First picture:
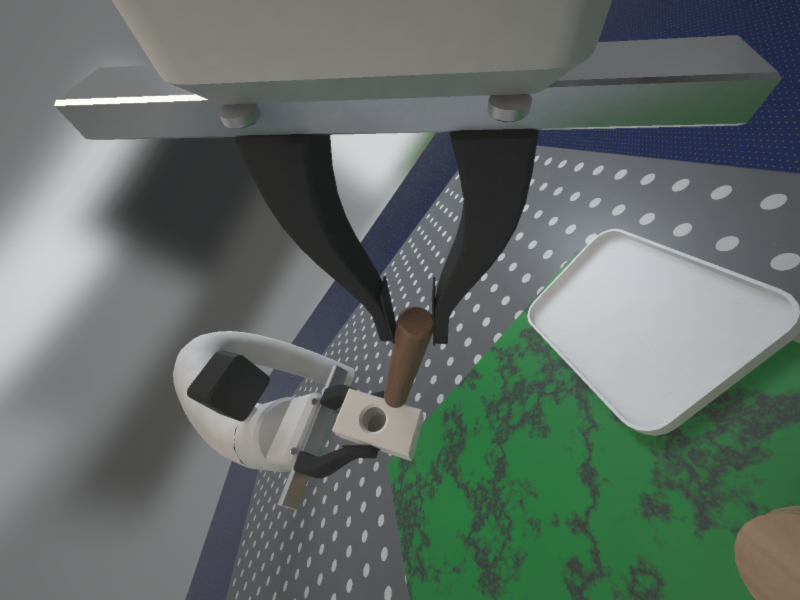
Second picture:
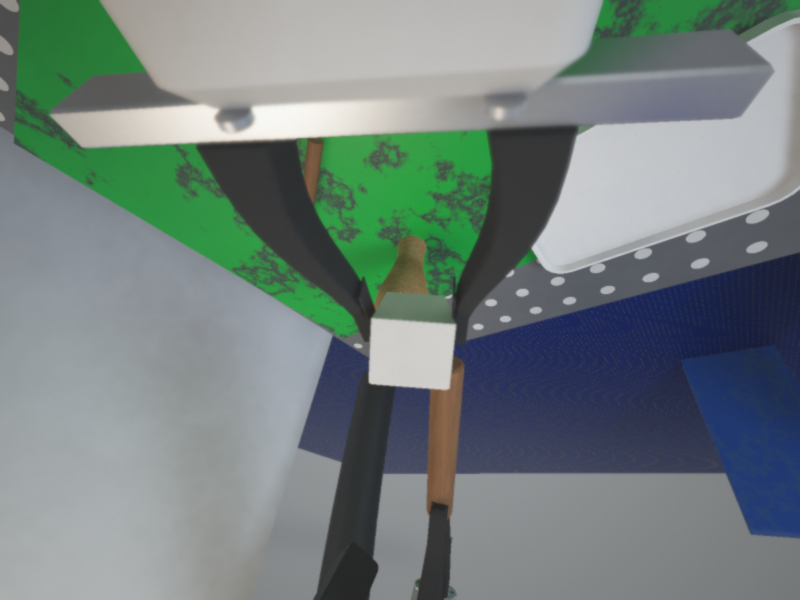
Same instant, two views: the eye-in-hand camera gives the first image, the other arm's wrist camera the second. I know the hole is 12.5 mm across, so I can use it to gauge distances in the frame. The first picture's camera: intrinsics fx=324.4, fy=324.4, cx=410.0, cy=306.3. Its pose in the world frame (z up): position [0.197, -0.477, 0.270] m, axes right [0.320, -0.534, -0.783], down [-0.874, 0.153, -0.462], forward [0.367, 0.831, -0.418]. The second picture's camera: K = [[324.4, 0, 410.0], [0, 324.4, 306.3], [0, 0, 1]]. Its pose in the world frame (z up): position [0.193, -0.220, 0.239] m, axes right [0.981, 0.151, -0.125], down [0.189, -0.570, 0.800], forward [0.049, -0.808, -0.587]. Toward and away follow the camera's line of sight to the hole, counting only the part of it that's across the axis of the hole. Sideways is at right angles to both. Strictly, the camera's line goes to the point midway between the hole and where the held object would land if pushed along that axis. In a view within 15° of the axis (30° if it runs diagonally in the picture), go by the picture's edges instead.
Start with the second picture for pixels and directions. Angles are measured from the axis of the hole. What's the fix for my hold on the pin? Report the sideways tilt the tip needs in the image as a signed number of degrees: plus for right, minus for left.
3°

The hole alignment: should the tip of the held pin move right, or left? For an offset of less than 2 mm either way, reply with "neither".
left

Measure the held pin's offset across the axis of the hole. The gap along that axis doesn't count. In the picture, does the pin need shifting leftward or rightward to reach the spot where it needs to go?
It needs shifting leftward.

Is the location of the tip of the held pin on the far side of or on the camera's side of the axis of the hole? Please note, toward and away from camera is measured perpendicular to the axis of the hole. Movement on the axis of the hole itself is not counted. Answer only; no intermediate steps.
far side

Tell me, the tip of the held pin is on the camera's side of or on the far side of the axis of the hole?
far side

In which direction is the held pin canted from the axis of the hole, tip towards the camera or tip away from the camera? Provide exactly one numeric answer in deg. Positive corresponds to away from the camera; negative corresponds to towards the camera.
-11

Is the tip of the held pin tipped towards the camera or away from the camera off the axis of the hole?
towards
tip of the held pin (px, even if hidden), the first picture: [395, 396]
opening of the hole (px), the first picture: [373, 418]
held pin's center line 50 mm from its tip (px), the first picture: [406, 359]
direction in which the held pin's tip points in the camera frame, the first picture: [-0.12, 0.53, 0.84]
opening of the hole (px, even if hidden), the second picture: [411, 362]
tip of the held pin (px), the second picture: [447, 362]
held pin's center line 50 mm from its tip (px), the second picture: [442, 462]
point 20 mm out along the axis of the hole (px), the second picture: [407, 415]
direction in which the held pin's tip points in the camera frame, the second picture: [0.00, -0.92, -0.40]
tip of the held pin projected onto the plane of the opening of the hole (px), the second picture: [448, 357]
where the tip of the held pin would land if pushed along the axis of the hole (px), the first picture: [395, 397]

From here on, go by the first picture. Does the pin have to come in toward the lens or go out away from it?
in

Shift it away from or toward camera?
Toward
